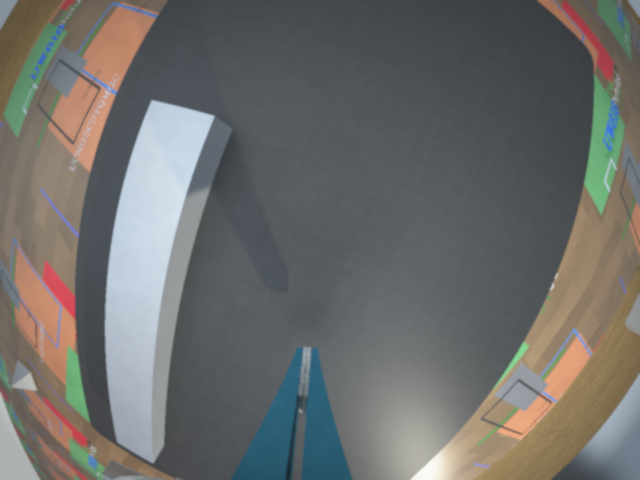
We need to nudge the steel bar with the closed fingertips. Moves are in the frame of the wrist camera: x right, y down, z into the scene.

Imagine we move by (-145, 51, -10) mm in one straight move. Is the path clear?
Yes.

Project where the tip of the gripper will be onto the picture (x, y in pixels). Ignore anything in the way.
(75, 399)

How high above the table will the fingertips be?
33 mm

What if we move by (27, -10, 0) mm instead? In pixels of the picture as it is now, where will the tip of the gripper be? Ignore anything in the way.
(372, 331)

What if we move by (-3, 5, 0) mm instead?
(300, 365)

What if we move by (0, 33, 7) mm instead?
(309, 407)

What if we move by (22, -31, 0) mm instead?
(362, 283)
